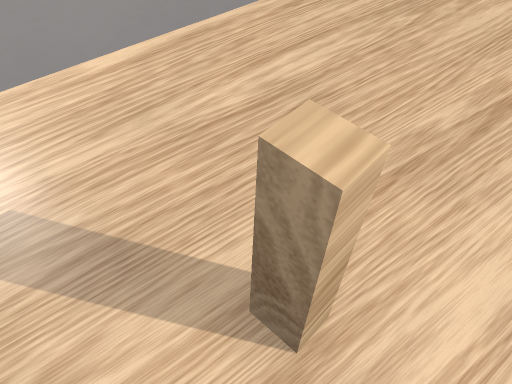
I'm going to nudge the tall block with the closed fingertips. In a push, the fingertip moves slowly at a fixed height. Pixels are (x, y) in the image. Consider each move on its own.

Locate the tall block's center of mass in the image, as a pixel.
(302, 249)

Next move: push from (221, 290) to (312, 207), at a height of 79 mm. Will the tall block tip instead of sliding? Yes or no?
Yes

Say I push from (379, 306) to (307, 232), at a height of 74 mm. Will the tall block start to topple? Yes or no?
Yes
